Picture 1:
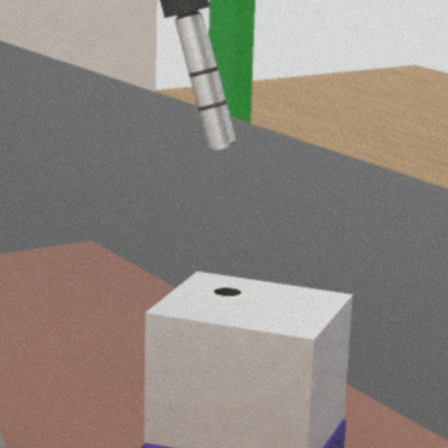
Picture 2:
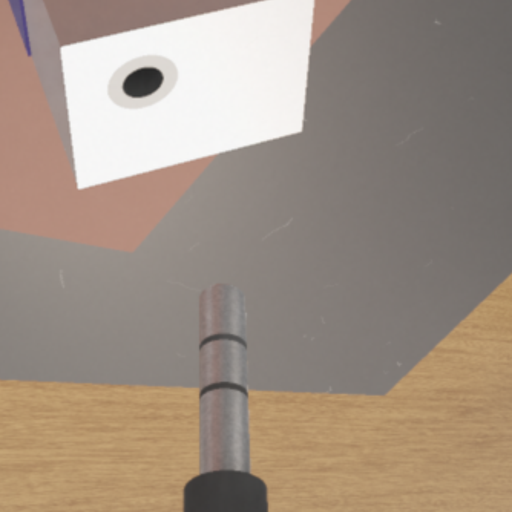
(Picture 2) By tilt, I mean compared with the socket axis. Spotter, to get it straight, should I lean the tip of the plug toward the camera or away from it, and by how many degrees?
Toward the camera, 7°
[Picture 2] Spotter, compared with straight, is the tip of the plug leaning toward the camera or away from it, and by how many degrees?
Away from the camera, 7°
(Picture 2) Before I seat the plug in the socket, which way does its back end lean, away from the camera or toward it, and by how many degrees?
Toward the camera, by 7 degrees.
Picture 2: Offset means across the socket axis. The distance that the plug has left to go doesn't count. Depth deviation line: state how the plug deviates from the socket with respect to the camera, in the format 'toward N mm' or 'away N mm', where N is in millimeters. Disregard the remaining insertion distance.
away 6.6 mm
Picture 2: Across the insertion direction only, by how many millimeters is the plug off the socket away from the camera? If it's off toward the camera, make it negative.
+6.6 mm
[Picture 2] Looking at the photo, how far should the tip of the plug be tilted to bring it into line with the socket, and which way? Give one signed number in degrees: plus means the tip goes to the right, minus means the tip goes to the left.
-18°
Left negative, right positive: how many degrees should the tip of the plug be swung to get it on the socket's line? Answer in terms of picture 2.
-18°
